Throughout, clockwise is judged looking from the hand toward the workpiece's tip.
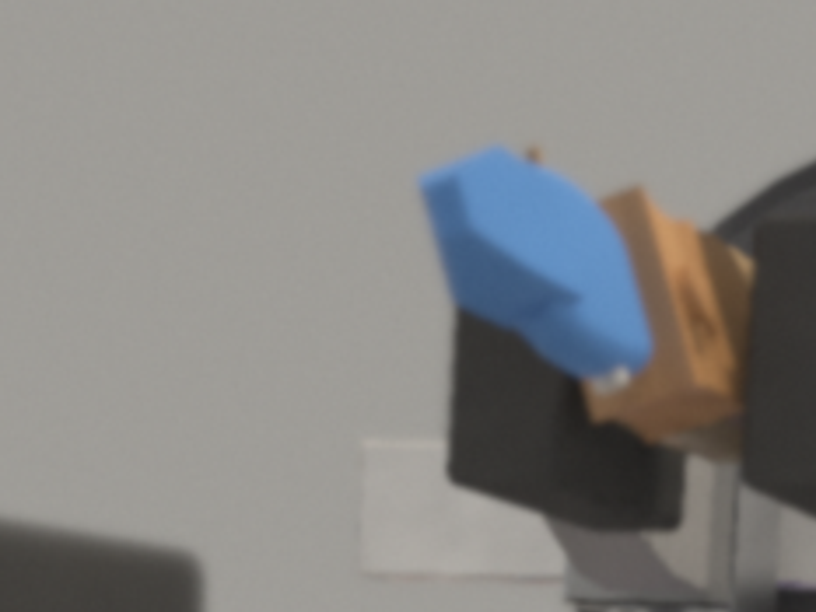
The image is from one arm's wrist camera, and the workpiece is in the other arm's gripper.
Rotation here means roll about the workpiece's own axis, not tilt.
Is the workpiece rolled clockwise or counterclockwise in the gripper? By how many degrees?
19° clockwise
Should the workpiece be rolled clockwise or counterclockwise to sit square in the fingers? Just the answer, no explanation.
Counterclockwise
